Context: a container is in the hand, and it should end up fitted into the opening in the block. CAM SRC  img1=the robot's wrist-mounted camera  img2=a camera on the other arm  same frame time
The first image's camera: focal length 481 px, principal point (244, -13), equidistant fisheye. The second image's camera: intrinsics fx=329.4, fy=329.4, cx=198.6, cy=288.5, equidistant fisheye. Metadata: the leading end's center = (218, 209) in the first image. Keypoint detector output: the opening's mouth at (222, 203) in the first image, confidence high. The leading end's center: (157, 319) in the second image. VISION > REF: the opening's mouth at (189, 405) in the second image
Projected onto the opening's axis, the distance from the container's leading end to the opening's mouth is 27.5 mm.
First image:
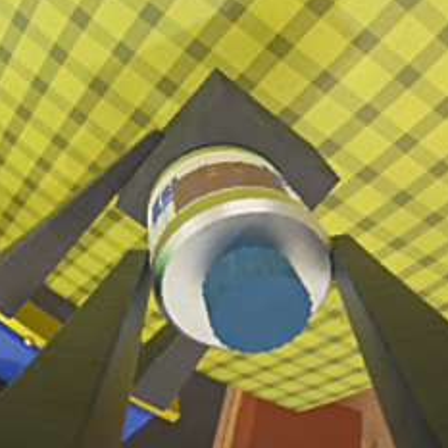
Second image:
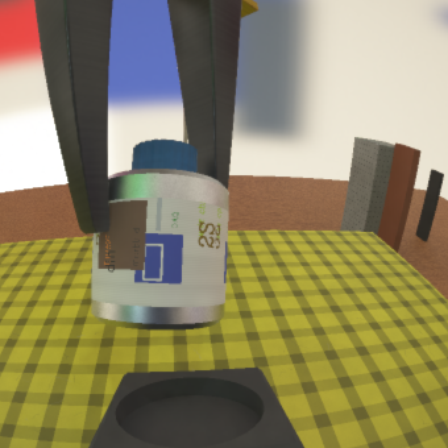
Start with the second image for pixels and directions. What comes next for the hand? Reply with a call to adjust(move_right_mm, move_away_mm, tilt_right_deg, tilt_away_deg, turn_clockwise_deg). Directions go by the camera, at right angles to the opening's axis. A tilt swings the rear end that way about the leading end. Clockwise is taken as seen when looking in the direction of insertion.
adjust(8.4, -6.8, -5, -4, 0)
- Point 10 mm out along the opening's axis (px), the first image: (224, 214)
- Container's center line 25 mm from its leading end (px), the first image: (234, 249)
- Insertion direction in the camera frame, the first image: [-0.10, 0.02, 0.99]
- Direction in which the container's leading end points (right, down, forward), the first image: [-0.21, 0.02, 0.98]
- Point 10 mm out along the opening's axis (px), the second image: (188, 377)
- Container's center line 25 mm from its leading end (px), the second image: (160, 239)
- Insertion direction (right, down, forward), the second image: [0.04, 0.99, 0.13]
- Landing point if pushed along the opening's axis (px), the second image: (163, 398)
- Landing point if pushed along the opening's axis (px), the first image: (214, 176)
